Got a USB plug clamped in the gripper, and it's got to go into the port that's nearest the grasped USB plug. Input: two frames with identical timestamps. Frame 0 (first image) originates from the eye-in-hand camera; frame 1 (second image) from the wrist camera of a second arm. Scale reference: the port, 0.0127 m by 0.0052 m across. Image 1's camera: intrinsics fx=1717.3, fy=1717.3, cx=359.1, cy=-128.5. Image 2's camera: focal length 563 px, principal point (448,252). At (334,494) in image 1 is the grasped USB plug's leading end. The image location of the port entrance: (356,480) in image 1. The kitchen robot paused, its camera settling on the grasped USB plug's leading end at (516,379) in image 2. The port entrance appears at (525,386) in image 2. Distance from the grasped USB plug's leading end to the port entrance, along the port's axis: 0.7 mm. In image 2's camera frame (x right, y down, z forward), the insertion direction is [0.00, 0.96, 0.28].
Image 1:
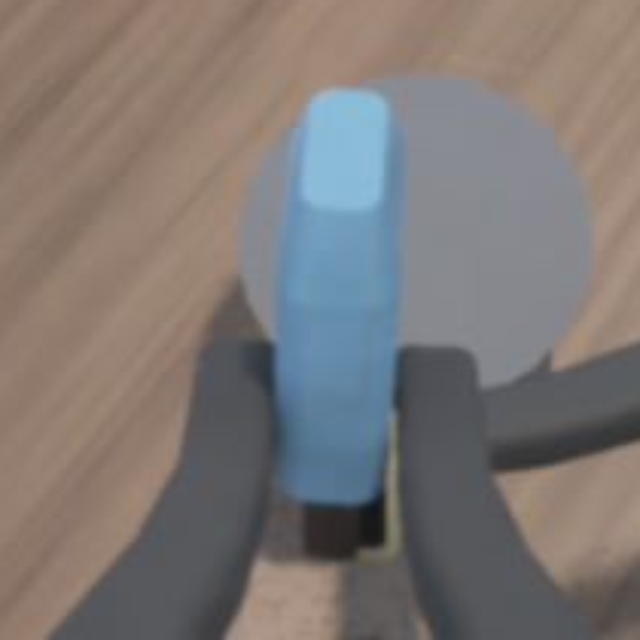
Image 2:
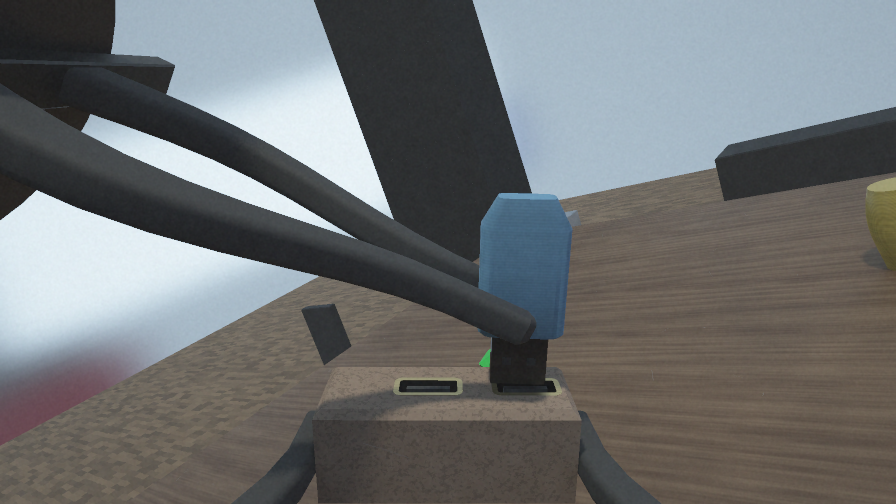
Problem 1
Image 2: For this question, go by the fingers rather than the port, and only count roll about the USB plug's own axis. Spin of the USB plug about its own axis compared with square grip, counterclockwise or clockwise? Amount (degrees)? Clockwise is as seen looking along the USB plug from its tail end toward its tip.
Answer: Clockwise, 2.4°
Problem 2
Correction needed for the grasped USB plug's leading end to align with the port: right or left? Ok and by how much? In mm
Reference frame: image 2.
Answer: Right, 2.1 mm
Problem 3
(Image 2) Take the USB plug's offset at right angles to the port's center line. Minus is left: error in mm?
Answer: -2.1 mm
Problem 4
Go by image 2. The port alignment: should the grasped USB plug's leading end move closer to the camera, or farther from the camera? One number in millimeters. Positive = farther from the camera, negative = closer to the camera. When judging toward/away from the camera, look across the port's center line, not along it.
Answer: -1.5
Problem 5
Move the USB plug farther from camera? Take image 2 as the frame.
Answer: No
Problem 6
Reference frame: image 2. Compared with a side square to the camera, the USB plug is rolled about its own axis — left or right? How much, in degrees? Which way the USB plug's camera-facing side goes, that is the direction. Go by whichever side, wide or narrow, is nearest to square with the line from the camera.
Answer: Right, 6.1°
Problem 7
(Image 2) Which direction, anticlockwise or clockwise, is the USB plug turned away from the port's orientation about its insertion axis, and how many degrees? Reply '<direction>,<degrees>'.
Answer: clockwise,2.4
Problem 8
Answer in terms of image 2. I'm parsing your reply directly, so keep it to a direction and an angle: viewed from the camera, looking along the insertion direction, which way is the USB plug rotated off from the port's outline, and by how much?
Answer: clockwise 2.4°
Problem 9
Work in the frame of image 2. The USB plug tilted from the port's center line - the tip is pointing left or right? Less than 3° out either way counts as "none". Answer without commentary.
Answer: none
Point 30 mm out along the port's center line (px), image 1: (358,247)
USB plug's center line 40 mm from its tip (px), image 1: (344,161)
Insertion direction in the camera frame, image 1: [-0.01, 0.80, 0.60]
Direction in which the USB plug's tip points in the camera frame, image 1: [-0.03, 0.81, 0.59]
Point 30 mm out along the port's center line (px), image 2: (532,255)
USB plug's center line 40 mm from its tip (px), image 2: (527,202)
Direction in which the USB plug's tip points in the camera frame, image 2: [-0.02, 0.95, 0.30]
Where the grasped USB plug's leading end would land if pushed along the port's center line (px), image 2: (516,382)
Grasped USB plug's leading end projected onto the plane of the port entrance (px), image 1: (334,499)
